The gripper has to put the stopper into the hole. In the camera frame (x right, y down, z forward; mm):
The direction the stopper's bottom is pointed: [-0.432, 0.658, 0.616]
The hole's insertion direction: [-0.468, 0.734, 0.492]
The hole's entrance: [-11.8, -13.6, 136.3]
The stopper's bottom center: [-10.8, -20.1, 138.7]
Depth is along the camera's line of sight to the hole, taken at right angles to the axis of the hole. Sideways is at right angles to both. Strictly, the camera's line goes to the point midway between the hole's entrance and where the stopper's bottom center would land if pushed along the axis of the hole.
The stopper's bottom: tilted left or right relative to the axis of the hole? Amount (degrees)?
1 degree right
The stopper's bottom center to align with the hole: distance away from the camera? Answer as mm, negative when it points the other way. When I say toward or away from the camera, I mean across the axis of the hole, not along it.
-5.4
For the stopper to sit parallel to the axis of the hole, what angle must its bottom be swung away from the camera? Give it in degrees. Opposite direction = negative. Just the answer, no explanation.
-9
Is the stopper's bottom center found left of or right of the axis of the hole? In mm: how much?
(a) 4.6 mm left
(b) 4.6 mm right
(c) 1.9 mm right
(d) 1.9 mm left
d
